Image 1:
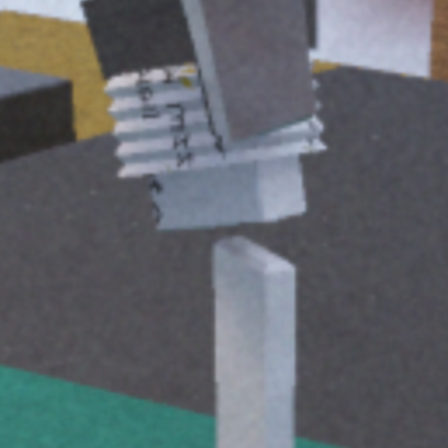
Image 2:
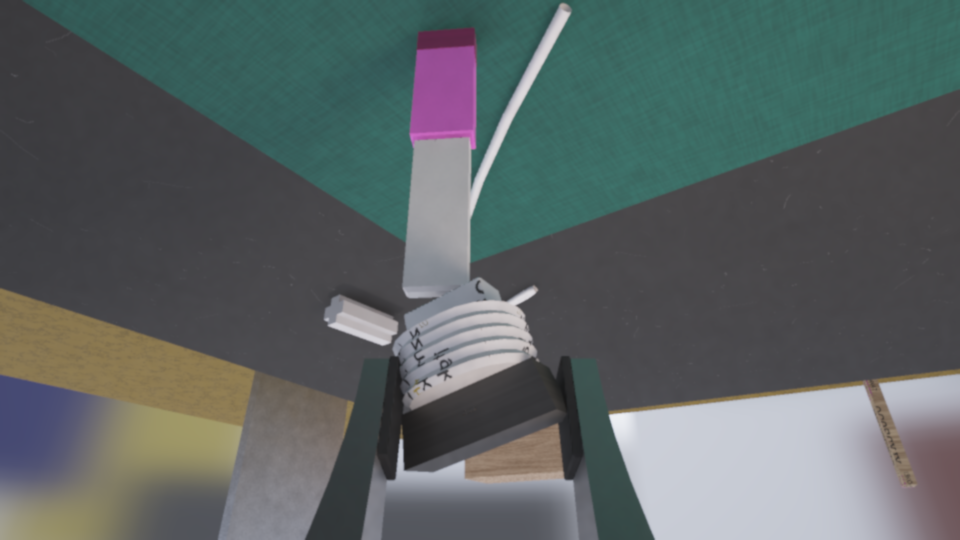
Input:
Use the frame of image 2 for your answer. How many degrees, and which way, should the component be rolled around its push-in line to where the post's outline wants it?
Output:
23° clockwise.

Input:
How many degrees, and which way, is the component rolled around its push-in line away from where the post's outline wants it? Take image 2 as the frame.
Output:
23° counterclockwise.

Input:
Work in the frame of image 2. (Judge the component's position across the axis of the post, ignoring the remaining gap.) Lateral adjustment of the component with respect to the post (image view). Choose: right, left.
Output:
Left

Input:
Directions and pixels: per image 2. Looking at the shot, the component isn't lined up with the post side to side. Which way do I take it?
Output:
Left

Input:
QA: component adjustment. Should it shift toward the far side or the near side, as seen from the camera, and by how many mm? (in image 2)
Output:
Far side, 2.6 mm

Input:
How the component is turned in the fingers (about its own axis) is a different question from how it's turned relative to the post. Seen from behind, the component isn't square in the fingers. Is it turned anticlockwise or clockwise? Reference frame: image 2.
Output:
anticlockwise

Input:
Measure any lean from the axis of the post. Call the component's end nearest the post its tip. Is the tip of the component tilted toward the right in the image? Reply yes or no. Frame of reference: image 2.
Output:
no

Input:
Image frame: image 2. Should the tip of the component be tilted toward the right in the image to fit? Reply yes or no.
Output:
yes

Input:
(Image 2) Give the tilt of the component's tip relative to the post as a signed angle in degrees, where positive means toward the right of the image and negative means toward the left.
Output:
-15°

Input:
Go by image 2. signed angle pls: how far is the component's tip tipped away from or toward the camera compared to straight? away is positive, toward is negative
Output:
+3°

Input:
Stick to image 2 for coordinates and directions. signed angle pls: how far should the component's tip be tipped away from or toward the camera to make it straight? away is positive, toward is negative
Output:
-3°

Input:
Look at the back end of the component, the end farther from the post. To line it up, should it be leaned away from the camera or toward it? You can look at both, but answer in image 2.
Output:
Away
